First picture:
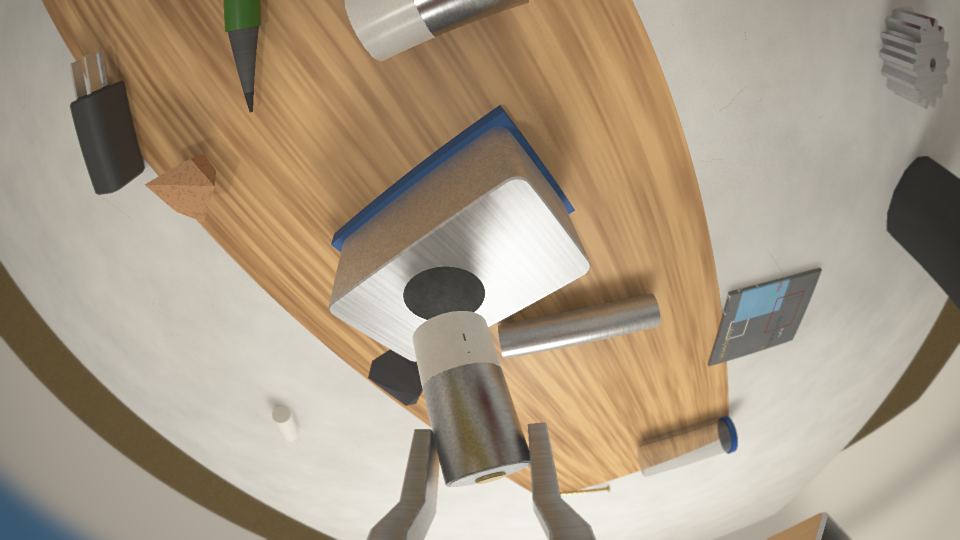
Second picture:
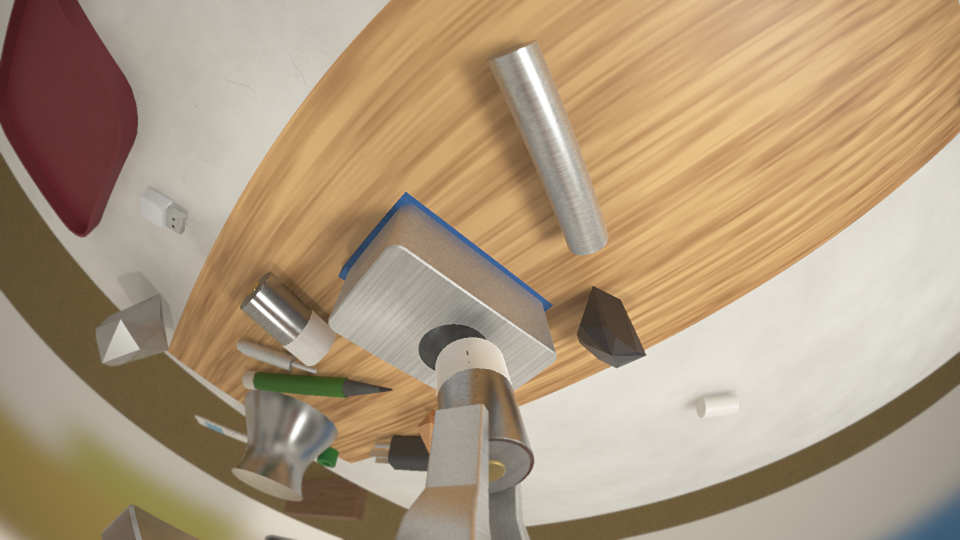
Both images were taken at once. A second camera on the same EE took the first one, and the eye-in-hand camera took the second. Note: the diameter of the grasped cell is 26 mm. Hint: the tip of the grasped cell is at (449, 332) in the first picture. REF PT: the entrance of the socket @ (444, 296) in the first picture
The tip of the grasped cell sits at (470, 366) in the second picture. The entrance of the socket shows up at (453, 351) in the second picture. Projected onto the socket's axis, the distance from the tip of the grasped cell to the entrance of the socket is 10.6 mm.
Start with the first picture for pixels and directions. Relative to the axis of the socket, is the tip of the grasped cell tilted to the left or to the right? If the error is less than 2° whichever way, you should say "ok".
left
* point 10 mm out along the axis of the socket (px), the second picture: (453, 369)
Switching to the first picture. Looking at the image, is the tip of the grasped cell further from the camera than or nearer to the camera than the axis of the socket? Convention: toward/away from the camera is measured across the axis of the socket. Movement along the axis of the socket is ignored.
further
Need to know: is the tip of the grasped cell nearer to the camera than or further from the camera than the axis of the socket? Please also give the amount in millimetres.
further, 6.6 mm
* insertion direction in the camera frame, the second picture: [-0.05, -0.54, 0.84]
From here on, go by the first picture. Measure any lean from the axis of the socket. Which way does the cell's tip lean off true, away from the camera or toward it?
Toward
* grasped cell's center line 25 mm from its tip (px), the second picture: (477, 410)
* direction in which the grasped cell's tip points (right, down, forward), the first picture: [-0.26, -0.75, 0.60]
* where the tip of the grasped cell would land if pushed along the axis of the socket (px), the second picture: (469, 346)
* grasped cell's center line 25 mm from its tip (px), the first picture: (468, 399)
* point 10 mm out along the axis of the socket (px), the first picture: (445, 319)
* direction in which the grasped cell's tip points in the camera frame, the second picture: [-0.12, -0.37, 0.92]
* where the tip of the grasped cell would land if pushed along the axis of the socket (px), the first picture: (448, 308)
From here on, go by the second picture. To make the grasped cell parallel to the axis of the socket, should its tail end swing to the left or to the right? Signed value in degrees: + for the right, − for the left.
-4.3
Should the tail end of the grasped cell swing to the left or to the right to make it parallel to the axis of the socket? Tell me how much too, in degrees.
left, 4.3°
